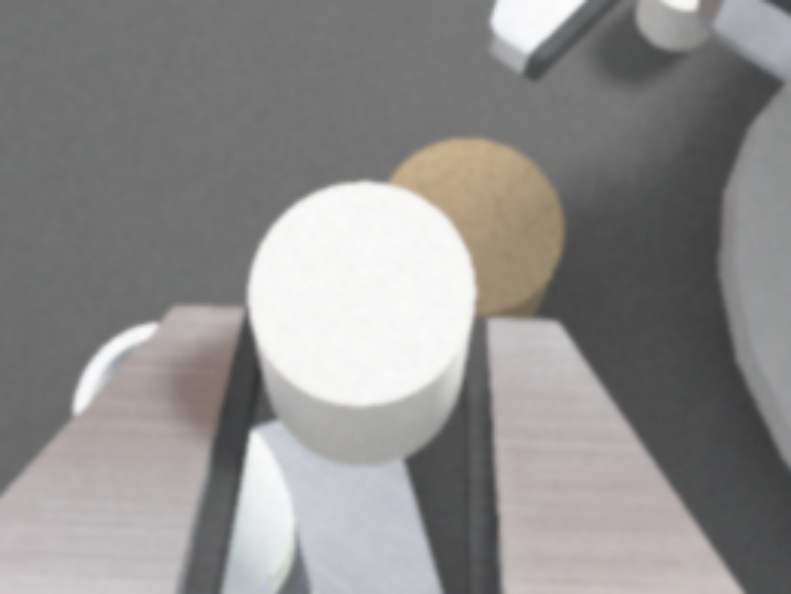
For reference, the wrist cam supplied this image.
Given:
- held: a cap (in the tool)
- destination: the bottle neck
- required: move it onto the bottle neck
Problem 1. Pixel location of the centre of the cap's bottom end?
[363, 361]
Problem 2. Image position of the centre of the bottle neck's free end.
[151, 400]
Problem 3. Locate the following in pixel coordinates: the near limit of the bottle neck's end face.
[167, 480]
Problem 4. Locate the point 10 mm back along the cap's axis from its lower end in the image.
[363, 318]
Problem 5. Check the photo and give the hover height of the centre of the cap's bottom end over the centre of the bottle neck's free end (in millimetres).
2.4
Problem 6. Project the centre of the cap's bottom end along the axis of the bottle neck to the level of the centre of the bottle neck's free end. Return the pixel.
[364, 371]
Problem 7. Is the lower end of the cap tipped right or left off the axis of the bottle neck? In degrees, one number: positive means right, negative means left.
-1
